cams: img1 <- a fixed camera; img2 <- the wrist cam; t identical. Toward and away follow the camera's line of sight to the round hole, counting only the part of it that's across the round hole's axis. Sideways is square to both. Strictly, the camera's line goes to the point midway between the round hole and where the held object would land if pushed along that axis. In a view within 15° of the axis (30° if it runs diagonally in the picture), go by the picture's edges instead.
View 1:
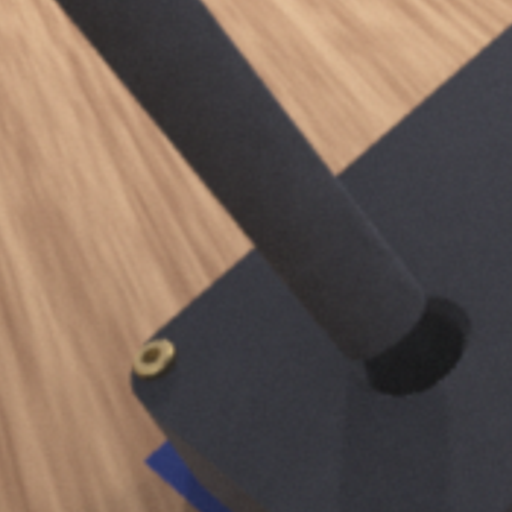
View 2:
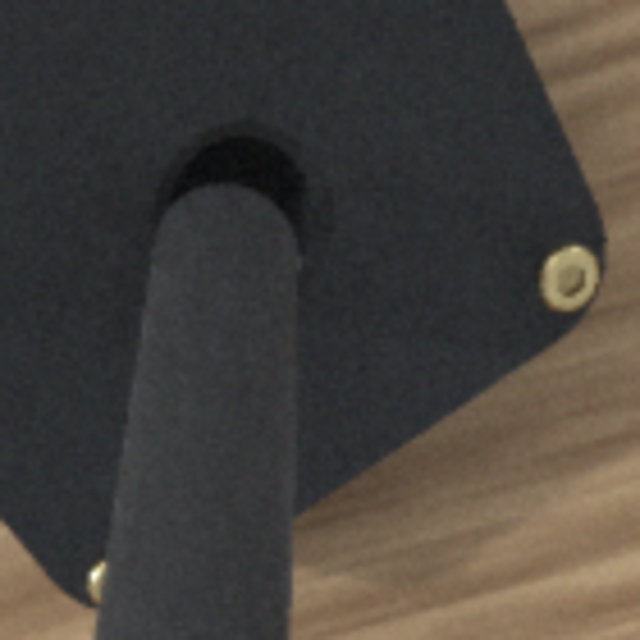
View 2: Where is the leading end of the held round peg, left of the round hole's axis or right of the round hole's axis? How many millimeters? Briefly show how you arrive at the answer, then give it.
Tip at (226, 256), round hole at (244, 221)
Gap along the axis ≈ 3.3 mm
Pushed straight in, it lands at (221, 246)
Its miss has a component of 24.6 px left
Scale that way ≈ 10.77 px/mm
Offset = 24.6 / 10.77 = 2.3 mm
Final answer: 2.3 mm left
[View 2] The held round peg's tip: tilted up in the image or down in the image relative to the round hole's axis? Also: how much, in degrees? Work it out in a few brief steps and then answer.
Tip at (226, 256)
50 mm back along its center line: (196, 601)
If it were straight, that would be at (352, 468)
The difference has a component of 131.7 px down in the image
At about 14.0 px/mm, that's 131.7 / 14.0 = 9.4 mm
Its tail end leans asin(9.4 / 50) = 11° that way, so its tip points up in the image
Final answer: 11° up
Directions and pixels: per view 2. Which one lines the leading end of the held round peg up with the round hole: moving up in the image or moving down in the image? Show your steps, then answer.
Tip at (226, 256), round hole at (244, 221)
Gap along the axis ≈ 3.3 mm
Pushed straight in, it lands at (221, 246)
Its miss has a component of 23.4 px down in the image
Scale that way ≈ 11.45 px/mm
Offset = 23.4 / 11.45 = 2.0 mm
Final answer: up
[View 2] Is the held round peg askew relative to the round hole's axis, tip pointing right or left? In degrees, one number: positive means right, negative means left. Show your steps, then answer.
Tip at (226, 256)
50 mm back along its center line: (196, 601)
If it were straight, that would be at (352, 468)
The difference has a component of 153.2 px left
At about 14.87 px/mm, that's 153.2 / 14.87 = 10.3 mm
Its tail end leans asin(10.3 / 50) = 12° that way, so its tip points right
Final answer: 12
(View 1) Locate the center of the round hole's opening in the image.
(409, 346)
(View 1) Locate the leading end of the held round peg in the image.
(382, 322)
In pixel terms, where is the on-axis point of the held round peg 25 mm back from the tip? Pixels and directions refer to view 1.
(267, 176)
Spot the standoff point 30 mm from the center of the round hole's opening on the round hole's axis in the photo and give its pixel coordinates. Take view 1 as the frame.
(318, 177)
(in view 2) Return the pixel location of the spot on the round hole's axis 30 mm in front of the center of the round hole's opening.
(312, 322)
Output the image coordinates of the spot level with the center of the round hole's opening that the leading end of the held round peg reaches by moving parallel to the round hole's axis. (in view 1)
(391, 339)
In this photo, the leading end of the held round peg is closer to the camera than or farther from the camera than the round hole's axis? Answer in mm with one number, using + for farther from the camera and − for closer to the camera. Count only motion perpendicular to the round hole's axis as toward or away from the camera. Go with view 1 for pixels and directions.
2.6
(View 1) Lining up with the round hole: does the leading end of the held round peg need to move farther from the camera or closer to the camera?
closer
